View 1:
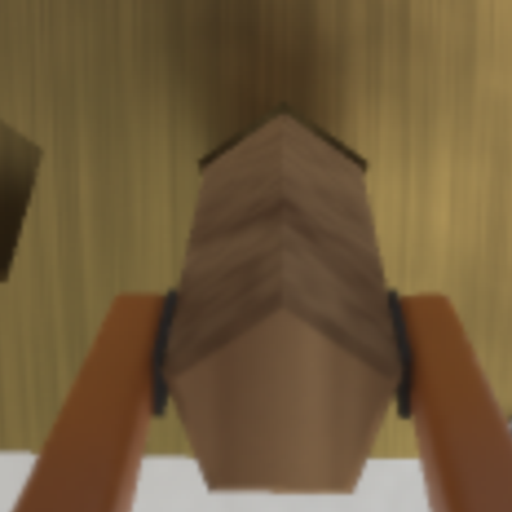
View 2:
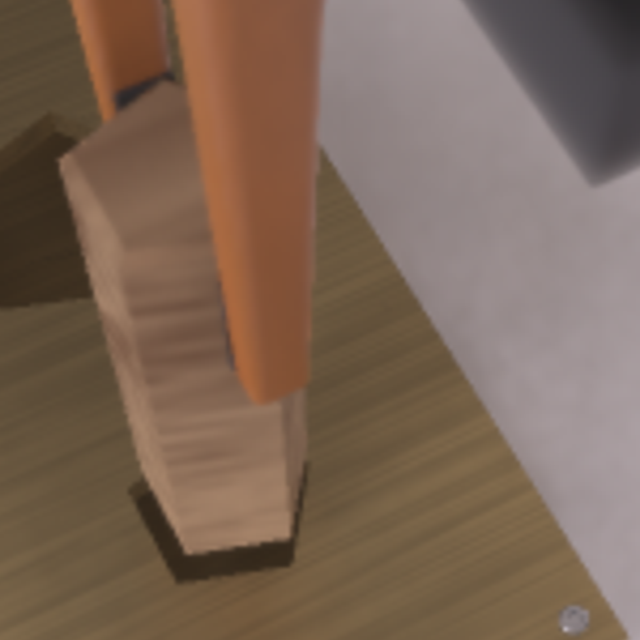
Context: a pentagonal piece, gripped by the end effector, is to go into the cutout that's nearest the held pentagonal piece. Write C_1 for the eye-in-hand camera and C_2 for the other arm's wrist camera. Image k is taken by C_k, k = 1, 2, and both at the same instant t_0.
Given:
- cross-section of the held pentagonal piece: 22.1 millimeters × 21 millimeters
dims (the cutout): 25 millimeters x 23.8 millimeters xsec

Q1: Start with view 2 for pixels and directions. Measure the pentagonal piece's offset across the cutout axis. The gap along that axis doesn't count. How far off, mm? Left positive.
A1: -1.2 mm

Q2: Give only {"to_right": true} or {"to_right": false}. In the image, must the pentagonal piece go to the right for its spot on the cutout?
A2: {"to_right": false}
